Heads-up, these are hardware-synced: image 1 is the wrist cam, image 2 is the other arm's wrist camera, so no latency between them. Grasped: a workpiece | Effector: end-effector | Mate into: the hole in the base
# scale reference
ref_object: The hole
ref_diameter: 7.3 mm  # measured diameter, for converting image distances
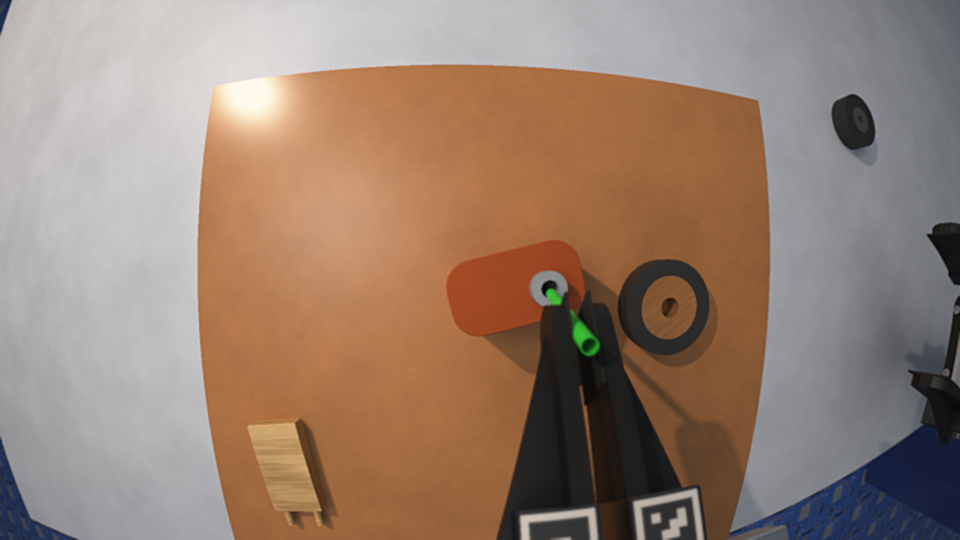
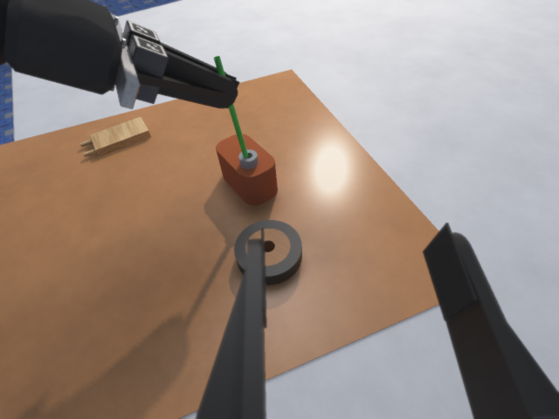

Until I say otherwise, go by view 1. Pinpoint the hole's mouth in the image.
(550, 289)

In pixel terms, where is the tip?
(551, 294)

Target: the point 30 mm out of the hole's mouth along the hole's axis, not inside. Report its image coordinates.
(567, 294)

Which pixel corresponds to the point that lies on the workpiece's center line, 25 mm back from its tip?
(559, 304)

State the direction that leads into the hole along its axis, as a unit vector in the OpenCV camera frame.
[-0.03, -0.02, 1.00]

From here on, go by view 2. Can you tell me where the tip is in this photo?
(245, 156)

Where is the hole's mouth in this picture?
(247, 155)

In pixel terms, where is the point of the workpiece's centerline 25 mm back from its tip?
(237, 129)

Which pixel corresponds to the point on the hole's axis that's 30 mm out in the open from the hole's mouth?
(242, 123)

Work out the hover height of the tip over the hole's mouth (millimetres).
0.4

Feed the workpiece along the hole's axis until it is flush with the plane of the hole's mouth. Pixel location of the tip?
(245, 156)

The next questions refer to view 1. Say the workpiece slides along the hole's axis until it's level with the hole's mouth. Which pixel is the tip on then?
(551, 294)

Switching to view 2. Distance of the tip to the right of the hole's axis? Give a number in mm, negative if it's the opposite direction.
-1.8

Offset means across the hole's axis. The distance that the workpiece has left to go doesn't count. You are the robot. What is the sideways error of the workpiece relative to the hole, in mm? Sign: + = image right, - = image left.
-1.8 mm

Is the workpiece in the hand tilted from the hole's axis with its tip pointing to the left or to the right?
right

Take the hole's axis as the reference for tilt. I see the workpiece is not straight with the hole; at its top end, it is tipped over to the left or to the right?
It is tipped to the left.

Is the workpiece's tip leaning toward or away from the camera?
It's leaning toward the camera.

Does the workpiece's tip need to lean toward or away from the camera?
It needs to lean away from the camera.

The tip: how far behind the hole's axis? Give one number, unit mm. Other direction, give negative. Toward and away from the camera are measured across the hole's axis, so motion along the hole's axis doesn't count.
-0.8

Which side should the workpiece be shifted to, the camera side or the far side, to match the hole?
The far side, 0.8 mm.
